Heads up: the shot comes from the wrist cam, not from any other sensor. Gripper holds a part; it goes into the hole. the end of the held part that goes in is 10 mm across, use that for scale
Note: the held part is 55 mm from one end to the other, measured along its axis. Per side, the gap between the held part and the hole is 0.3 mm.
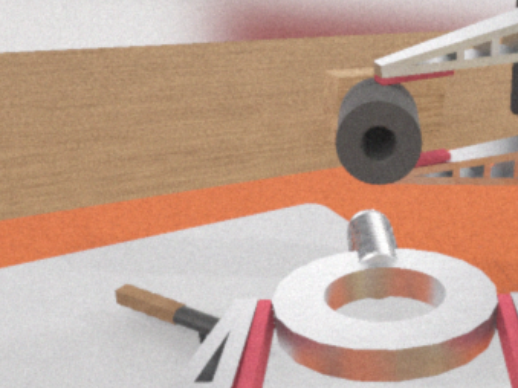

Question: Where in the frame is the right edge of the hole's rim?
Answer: [396, 144]
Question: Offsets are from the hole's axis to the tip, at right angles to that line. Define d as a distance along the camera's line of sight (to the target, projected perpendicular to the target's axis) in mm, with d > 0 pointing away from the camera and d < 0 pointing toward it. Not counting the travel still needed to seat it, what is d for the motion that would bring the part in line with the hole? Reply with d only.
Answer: 5.6
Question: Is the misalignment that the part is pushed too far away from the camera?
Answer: No
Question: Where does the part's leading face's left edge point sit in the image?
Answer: [346, 231]
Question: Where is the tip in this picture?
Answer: [369, 230]
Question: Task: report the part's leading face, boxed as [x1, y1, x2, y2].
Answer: [346, 209, 391, 251]
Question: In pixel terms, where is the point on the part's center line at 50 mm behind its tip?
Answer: [393, 348]
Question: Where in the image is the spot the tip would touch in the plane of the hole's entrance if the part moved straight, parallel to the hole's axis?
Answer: [370, 126]
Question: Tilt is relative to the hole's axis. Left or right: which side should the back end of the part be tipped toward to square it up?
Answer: Left
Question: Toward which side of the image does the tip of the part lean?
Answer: Left
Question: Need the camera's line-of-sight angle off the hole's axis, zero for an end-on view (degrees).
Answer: 20°
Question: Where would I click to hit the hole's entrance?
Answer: [378, 144]
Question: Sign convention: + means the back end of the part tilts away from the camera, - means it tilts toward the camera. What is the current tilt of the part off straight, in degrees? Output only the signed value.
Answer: -5
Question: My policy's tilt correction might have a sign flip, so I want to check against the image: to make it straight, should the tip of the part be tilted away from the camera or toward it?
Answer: The tip should be tilted toward the camera.
